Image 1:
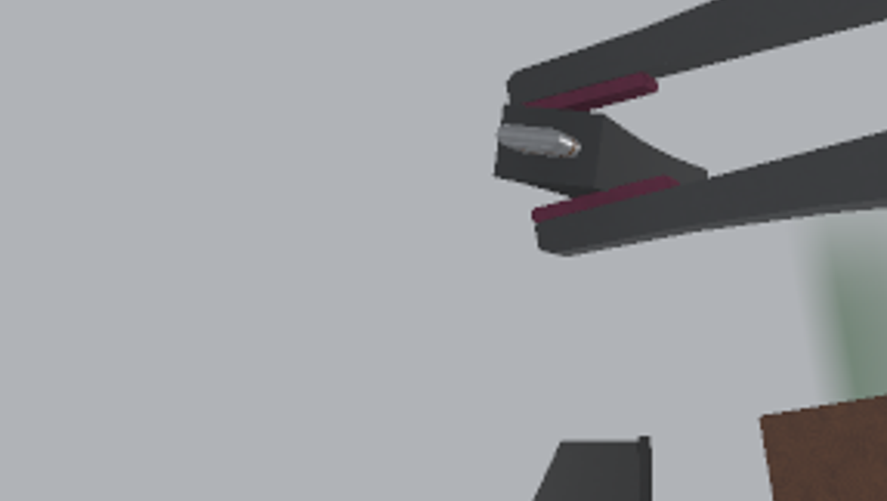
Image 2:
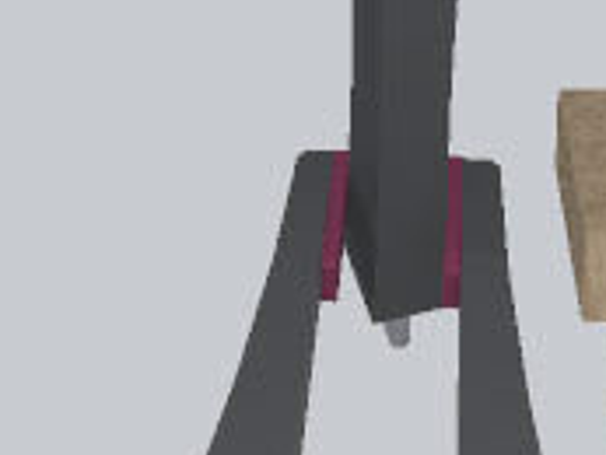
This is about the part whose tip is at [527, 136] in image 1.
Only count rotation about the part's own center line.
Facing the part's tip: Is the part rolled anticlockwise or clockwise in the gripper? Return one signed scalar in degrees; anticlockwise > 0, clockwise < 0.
-20
